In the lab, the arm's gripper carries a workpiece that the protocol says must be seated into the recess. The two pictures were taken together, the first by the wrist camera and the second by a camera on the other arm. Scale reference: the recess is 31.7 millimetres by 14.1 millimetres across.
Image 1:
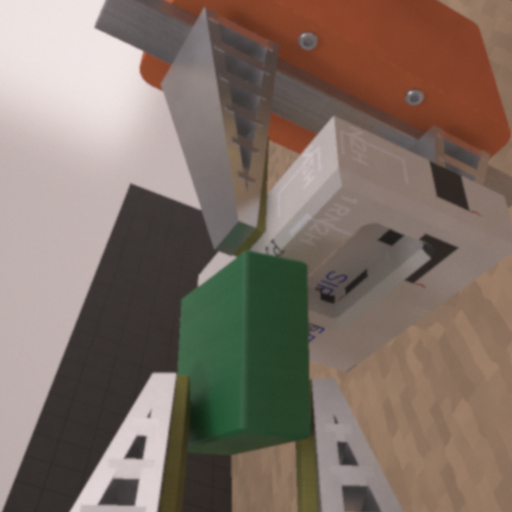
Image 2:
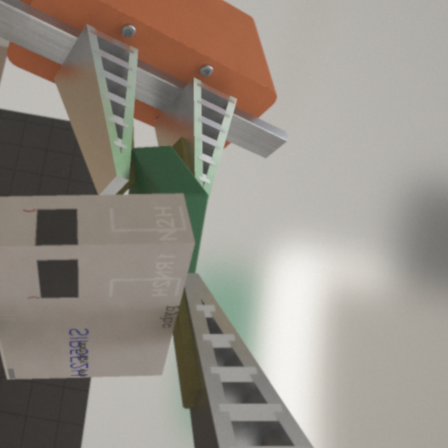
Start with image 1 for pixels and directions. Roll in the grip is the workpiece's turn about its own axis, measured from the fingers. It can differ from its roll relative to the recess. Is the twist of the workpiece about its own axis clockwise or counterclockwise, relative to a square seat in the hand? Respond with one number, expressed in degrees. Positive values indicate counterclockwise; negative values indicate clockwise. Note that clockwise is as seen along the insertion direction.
-25.7
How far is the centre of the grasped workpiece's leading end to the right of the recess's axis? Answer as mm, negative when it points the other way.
-22.4
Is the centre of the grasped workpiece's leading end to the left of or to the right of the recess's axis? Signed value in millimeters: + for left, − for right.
22.4
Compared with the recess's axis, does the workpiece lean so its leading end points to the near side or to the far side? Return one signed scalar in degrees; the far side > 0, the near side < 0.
-16.5
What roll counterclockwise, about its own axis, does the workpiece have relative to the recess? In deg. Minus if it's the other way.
2.4
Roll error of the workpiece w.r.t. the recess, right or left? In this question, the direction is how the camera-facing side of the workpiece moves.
left
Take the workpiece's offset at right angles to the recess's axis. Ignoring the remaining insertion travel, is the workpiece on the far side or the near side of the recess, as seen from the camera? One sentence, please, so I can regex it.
It is on the near side.
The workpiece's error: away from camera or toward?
Toward the camera.
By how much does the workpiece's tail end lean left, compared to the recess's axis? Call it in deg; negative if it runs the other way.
1.0
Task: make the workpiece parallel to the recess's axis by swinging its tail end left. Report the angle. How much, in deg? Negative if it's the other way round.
-1.0
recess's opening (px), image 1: [351, 281]
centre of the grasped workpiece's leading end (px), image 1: [240, 280]
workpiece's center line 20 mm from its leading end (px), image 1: [238, 383]
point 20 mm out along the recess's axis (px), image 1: [359, 365]
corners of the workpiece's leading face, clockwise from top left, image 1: [184, 297], [246, 249], [304, 261], [235, 305]
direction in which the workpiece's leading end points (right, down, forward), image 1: [0.01, -0.92, 0.38]
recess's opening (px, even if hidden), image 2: [89, 257]
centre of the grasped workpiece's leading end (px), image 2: [179, 244]
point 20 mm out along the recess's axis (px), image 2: [87, 201]
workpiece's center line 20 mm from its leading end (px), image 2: [157, 206]
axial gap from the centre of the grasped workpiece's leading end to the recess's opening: 6.7 mm
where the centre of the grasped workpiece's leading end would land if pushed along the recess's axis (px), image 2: [183, 264]
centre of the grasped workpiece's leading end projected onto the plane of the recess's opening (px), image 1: [241, 253]
